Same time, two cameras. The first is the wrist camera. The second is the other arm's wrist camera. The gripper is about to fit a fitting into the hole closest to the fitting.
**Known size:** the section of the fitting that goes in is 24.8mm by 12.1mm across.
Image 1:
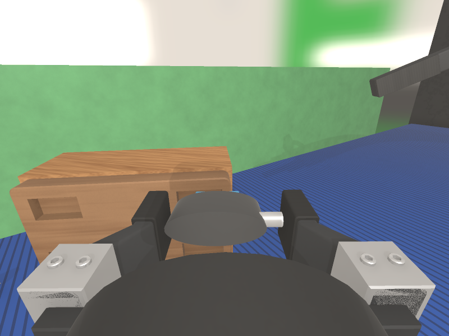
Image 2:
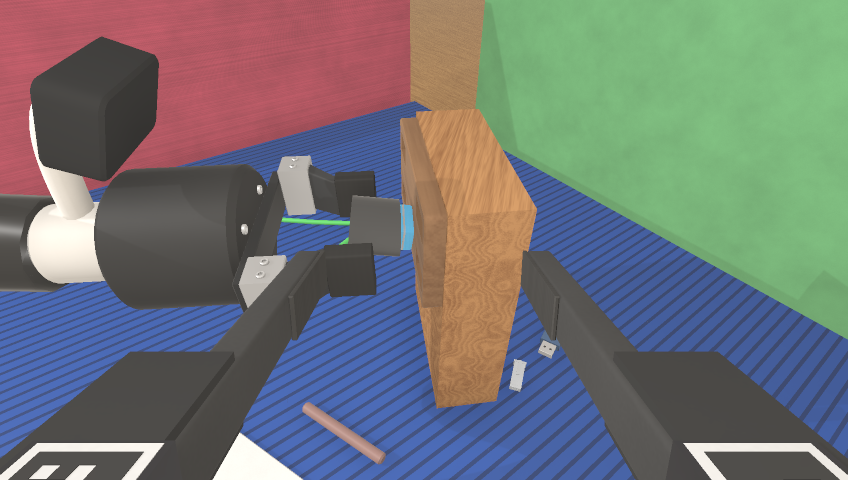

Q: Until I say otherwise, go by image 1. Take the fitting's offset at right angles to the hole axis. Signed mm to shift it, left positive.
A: 10.7 mm

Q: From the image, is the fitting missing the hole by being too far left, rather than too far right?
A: No

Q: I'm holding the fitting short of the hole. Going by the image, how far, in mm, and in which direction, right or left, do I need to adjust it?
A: 10.7 mm, left

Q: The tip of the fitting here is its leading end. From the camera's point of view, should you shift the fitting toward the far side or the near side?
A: The far side

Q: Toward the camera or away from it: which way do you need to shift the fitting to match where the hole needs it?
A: Away

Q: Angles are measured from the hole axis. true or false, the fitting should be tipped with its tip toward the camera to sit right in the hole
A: true

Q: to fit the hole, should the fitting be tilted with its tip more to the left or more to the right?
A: left

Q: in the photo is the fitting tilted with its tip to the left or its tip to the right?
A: right

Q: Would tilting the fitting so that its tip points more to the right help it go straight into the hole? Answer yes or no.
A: no
